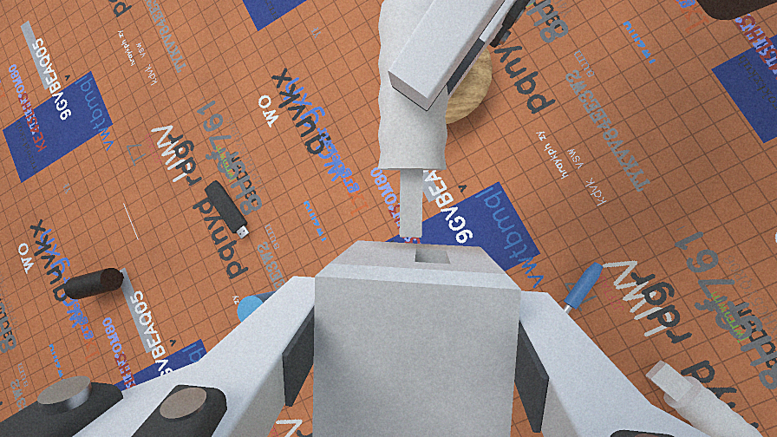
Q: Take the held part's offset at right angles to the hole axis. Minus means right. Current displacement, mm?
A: 5.4 mm
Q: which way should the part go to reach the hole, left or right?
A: right
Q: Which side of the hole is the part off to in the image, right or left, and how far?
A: Left, 5.4 mm
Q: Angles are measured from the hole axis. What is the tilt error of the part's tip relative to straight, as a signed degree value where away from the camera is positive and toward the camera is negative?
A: +2°
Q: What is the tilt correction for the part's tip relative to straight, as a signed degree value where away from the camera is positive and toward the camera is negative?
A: -2°
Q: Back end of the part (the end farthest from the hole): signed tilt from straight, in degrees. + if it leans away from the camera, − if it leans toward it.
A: -2°
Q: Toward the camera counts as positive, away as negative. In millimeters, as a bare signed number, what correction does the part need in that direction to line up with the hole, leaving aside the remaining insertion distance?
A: 14.7
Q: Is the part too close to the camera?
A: No.
